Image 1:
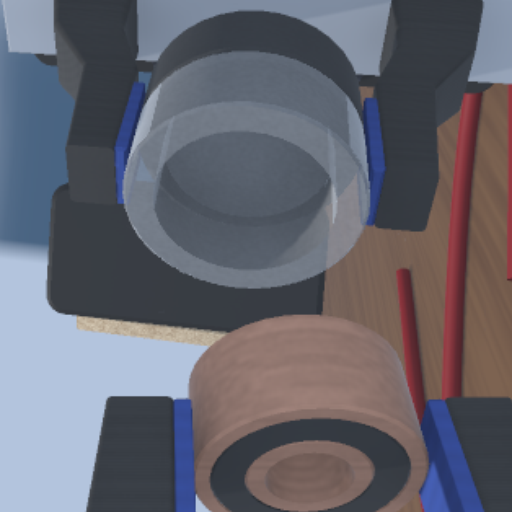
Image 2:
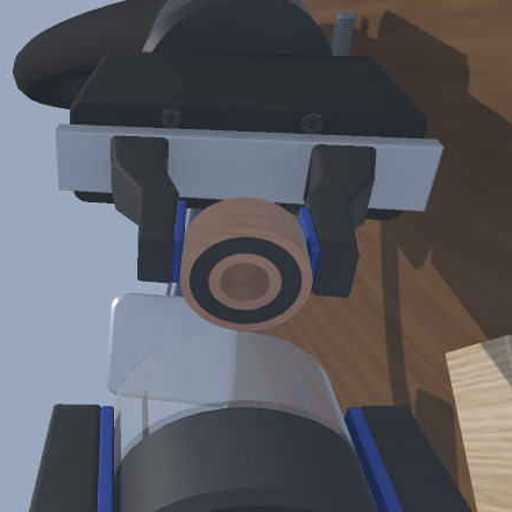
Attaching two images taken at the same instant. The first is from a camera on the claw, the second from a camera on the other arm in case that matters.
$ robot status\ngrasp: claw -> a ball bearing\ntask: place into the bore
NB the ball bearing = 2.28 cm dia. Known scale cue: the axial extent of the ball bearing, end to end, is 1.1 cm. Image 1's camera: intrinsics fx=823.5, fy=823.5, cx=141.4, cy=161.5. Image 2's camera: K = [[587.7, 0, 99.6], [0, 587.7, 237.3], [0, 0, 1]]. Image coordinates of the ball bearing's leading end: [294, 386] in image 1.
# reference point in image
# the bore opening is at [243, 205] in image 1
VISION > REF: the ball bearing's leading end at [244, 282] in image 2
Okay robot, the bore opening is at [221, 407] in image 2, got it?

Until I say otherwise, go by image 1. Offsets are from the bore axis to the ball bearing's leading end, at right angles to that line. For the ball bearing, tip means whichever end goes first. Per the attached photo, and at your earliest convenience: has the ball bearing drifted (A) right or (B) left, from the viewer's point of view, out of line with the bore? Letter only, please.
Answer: A

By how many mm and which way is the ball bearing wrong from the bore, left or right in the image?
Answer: 6.9 mm right

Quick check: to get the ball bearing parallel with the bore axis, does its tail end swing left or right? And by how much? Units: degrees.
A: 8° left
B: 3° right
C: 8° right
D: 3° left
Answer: A

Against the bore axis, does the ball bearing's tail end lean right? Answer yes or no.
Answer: Yes

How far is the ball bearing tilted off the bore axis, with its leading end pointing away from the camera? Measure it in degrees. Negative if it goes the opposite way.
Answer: 1

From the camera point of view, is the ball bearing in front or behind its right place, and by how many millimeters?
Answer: Behind, 4.3 mm
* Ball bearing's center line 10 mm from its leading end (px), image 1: [308, 471]
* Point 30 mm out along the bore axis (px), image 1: [225, 402]
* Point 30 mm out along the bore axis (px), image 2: [199, 279]
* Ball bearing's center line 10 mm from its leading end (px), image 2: [243, 250]
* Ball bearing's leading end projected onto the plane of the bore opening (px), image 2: [273, 388]
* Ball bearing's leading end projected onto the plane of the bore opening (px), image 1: [296, 233]

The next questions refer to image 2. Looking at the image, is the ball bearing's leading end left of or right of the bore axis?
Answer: Right

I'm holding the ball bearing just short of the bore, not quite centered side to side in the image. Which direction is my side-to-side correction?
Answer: Leftward.
